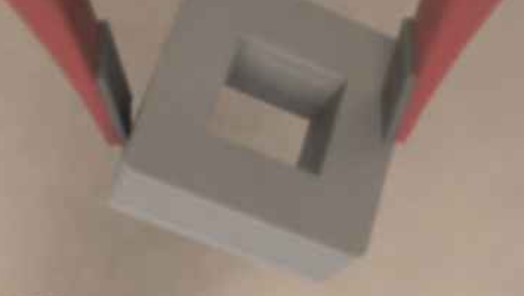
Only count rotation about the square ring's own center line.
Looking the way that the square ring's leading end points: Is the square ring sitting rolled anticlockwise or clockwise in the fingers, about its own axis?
Clockwise
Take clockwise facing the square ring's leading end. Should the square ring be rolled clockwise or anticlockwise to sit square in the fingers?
Clockwise
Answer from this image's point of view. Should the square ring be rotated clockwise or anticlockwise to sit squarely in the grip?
Anticlockwise
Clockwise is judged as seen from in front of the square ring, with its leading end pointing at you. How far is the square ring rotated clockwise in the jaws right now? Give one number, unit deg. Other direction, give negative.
-17
